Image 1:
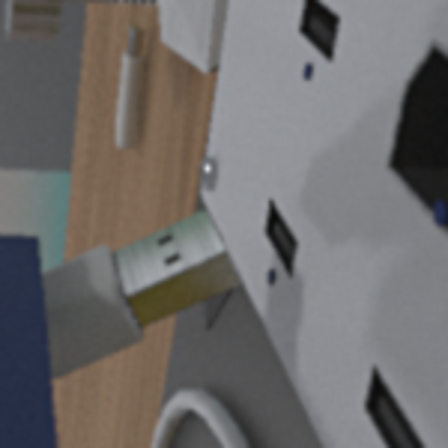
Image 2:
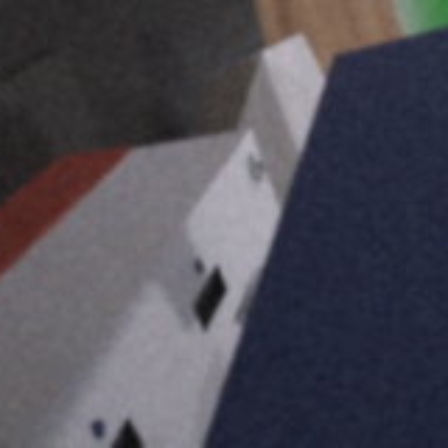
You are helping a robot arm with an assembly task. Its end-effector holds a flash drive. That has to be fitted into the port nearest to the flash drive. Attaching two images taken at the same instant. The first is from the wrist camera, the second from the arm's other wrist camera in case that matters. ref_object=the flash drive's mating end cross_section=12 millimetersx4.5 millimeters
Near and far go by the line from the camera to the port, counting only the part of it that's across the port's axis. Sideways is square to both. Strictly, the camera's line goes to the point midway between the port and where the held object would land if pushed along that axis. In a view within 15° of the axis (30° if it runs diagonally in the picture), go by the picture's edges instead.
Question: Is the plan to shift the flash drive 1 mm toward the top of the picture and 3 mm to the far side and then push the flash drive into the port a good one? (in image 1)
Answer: No. Swing the flash drive's rear end 27° toward the top of the picture and 14° to the near side, pivoting on its leading end. Twist it 3° clockwise, as seen from its rear end. Then make that move, and slide it straight in.
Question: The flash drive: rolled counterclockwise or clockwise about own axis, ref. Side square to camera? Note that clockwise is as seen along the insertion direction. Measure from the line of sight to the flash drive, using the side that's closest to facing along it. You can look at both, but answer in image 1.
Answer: Clockwise
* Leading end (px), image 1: (224, 244)
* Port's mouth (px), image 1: (280, 236)
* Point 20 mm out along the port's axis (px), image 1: (105, 229)
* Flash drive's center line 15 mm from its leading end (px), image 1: (101, 300)
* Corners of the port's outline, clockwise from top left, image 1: (270, 196), (298, 241), (291, 280), (263, 232)
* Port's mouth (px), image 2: (211, 297)
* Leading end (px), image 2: (255, 306)
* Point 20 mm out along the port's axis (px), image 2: (350, 277)
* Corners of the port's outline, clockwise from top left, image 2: (217, 262), (228, 289), (204, 334), (192, 305)
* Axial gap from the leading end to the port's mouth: 7 mm
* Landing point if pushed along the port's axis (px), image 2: (205, 312)
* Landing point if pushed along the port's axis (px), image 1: (289, 247)
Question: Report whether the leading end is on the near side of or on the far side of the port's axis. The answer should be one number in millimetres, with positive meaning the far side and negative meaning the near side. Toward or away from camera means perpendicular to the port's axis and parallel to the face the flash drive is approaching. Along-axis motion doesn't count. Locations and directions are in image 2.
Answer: -3
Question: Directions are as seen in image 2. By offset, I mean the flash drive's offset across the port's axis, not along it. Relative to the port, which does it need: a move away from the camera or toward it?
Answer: away
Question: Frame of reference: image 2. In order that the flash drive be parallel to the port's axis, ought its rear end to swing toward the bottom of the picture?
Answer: Yes
